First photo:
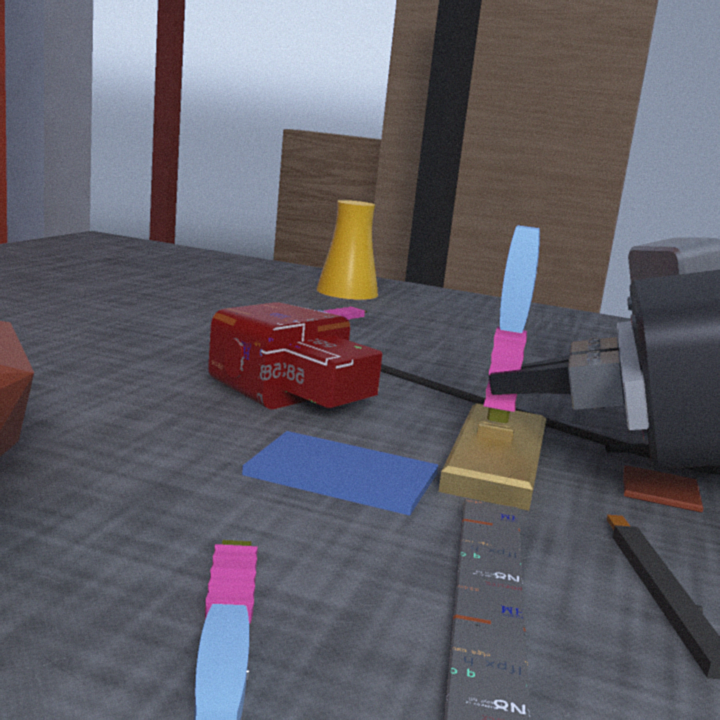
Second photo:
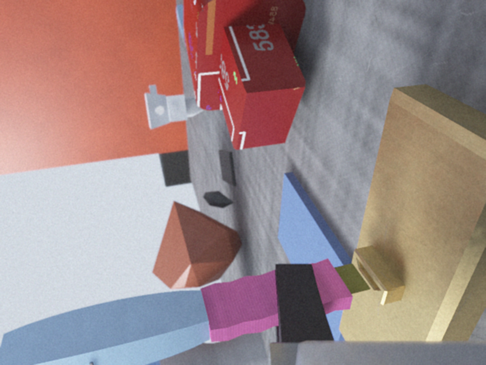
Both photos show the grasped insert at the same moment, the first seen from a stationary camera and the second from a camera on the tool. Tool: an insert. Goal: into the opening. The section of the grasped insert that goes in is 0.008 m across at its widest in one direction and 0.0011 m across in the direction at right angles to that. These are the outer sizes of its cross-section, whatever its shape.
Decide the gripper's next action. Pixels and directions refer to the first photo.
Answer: It's lined up and straight, so guide it straight in.
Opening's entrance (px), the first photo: [496, 425]
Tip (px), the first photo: [497, 421]
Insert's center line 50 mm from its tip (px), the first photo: [518, 289]
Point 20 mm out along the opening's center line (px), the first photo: [504, 373]
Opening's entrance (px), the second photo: [366, 276]
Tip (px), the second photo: [361, 277]
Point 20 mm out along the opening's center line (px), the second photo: [283, 295]
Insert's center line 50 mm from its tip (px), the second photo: [130, 332]
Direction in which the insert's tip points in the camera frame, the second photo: [0.96, -0.15, 0.23]
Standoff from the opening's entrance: 1.5 mm
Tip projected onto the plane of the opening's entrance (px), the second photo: [366, 276]
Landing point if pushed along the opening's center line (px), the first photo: [496, 425]
